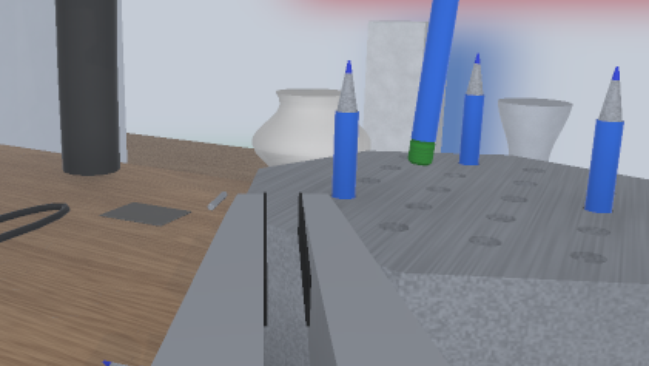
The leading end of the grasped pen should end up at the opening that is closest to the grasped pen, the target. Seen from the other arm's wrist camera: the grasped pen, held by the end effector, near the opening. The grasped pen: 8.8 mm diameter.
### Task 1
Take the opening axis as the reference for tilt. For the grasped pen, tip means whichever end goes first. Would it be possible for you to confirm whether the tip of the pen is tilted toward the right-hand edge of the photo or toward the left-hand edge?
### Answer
It is tilted toward the left-hand edge.
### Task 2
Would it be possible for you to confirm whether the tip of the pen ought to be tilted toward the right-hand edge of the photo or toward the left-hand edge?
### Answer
It ought to be tilted toward the right-hand edge.
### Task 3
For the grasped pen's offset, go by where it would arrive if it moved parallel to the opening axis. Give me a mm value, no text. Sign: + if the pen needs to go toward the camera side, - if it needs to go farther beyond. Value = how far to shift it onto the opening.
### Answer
4.9
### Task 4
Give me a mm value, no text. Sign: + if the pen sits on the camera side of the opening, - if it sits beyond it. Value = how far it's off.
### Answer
-4.9
